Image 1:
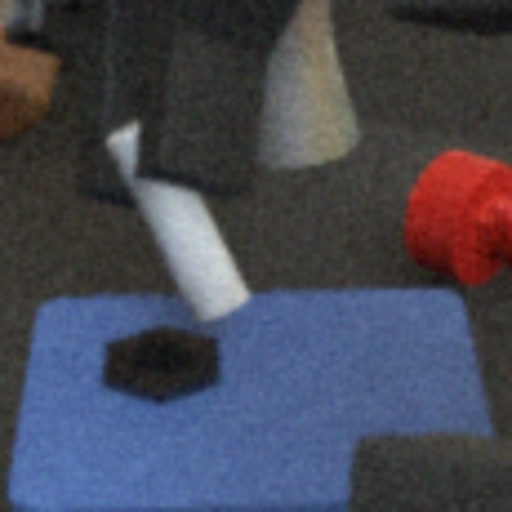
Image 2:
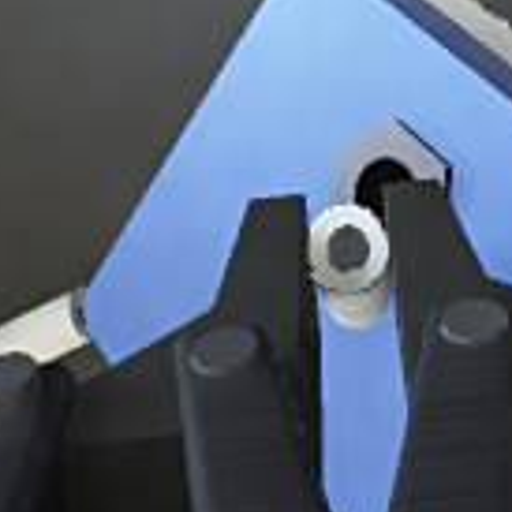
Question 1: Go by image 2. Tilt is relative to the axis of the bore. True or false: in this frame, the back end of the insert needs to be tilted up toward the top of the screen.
False
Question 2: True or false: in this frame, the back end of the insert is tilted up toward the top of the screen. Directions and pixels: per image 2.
True
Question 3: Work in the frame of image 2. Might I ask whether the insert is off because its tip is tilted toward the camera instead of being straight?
No
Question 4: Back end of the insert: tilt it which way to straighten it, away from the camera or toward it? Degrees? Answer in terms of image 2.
Away from the camera, 29°
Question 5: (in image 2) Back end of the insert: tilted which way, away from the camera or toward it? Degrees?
Toward the camera, 29°
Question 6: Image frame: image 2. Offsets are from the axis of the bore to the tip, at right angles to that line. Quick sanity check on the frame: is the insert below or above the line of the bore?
Below
